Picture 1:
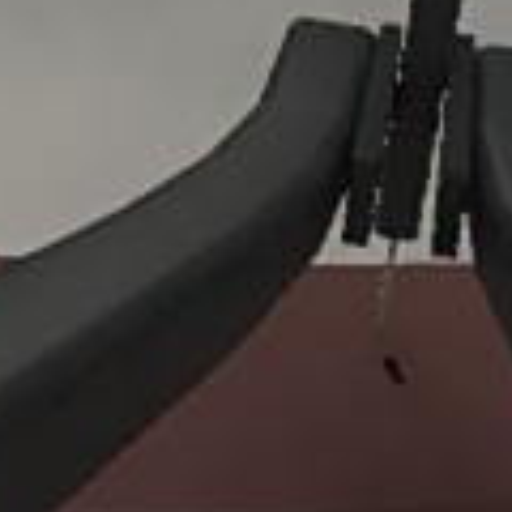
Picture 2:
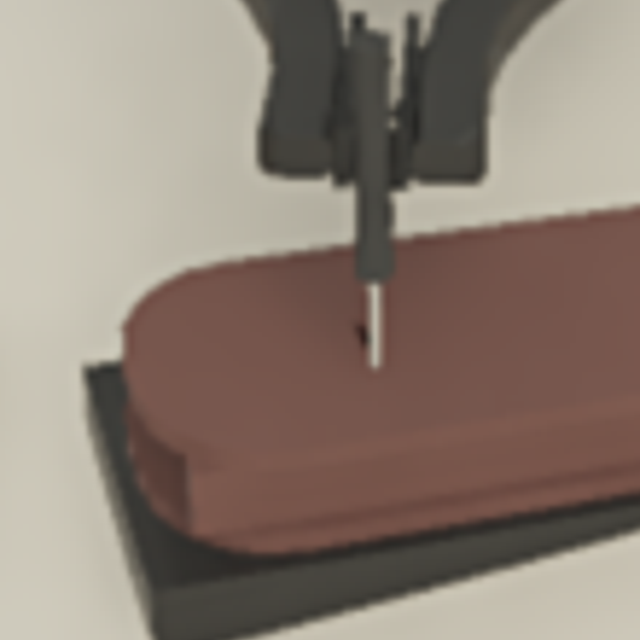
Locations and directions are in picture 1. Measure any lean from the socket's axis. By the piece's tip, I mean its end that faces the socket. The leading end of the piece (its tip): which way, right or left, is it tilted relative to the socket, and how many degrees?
Left, 2°
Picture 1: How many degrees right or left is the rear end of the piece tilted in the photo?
2° right.
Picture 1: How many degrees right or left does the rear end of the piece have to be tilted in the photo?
2° left.
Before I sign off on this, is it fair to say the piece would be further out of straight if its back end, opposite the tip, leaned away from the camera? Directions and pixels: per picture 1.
No
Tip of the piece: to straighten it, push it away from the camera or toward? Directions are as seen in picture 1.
Toward
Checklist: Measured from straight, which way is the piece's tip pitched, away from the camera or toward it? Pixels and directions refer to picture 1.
The tip is pitched 5° away from the camera.
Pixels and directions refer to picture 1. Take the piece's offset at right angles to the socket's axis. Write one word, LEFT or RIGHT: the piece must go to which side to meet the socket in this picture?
RIGHT
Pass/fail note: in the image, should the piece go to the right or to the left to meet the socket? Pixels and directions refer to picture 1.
To the right
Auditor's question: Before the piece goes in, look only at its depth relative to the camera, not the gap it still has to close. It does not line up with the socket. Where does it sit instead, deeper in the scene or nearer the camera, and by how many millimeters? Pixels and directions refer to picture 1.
Deeper in the scene, 6.6 mm
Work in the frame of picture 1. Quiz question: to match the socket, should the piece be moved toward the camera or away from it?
Toward it
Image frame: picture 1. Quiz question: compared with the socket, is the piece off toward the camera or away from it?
Away from it
